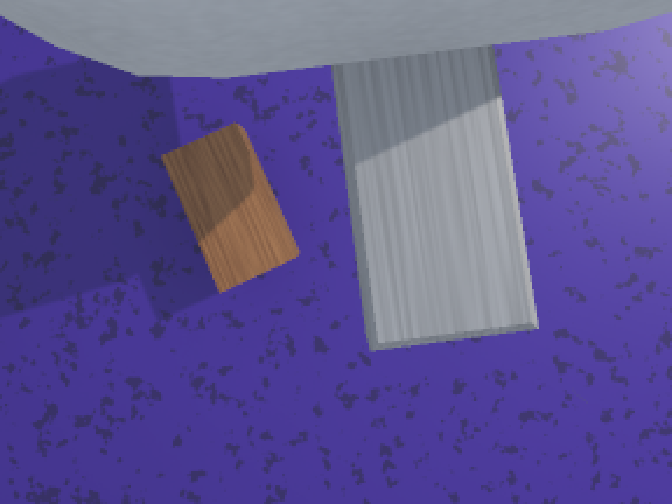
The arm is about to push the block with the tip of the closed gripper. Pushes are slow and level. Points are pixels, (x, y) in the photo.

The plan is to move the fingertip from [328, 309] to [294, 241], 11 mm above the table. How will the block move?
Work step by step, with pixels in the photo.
In the photo, it goes mostly up.
The center of mass is at [233, 206].
The push's line passes right of the center of mass.
Pushing up, right of the center of mass, turns it counterclockwise.
Answer: It slides, and turns counterclockwise by about 10° (seen from above).
